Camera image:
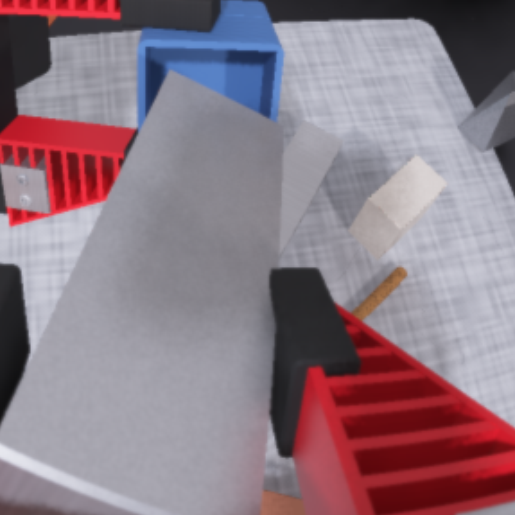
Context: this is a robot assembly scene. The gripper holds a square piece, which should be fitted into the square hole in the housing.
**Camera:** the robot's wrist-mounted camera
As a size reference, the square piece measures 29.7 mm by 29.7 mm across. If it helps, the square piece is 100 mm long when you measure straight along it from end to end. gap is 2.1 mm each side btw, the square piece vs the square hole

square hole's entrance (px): x=208, y=108
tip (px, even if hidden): x=200, y=144
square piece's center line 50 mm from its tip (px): x=162, y=281
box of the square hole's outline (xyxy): [145, 46, 276, 164]
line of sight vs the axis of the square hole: 26°
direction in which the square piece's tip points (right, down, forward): [0.16, -0.47, 0.87]
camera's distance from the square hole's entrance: 16.0 cm
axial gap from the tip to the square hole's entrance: 16 mm
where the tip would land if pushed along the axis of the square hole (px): x=199, y=114
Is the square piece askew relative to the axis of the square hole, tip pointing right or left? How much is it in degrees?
right, 8°
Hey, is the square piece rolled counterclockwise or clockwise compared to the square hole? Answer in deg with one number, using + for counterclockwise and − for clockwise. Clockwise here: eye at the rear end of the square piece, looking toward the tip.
-23
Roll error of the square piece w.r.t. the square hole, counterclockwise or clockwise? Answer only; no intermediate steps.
clockwise
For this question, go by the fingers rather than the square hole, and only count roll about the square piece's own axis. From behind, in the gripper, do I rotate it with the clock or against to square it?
against
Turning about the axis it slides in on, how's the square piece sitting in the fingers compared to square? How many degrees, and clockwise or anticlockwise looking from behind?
23 degrees clockwise
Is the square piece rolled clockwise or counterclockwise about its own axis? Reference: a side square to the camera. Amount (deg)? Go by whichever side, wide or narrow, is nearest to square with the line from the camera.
clockwise, 12°
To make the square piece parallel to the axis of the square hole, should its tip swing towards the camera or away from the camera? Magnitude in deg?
towards, 1°
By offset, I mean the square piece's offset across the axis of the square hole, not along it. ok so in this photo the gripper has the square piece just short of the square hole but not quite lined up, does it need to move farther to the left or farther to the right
farther to the right
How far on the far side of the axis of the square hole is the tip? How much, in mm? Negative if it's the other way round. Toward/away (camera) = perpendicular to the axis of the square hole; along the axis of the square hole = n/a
+2
